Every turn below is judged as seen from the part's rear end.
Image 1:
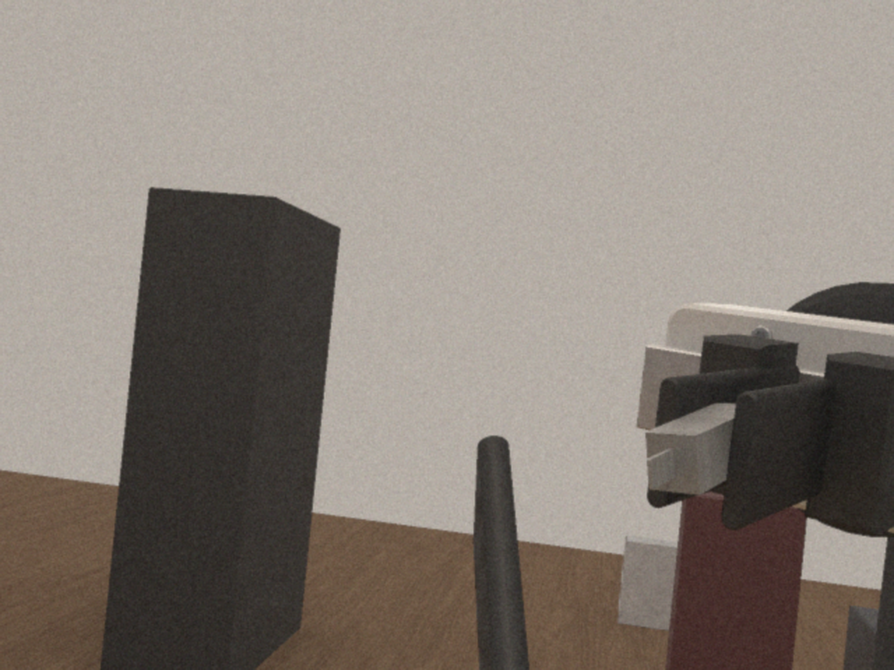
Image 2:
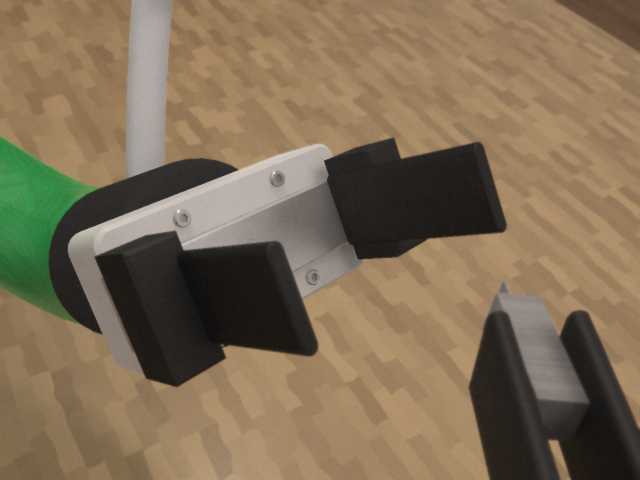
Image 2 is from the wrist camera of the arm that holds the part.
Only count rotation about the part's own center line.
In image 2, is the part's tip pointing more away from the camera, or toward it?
away
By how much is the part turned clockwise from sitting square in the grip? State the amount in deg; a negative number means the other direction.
9
